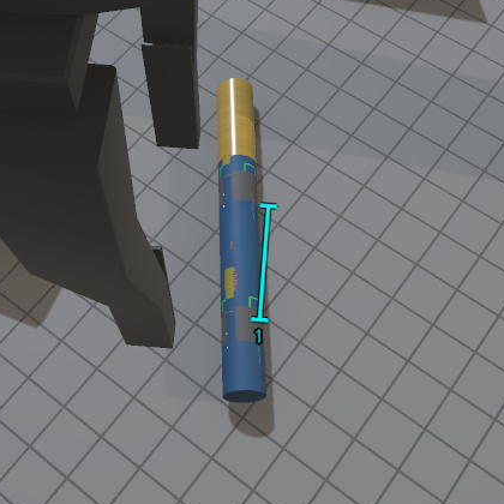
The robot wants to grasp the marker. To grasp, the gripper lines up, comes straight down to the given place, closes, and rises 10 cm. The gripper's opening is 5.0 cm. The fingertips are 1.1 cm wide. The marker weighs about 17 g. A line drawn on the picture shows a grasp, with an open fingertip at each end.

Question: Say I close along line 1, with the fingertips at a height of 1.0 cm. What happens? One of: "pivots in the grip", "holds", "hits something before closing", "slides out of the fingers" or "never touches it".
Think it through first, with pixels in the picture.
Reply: Open fingertips: (259, 319) and (268, 205)
Way in: a finger hits the marker at (243, 329).
Answer: hits something before closing
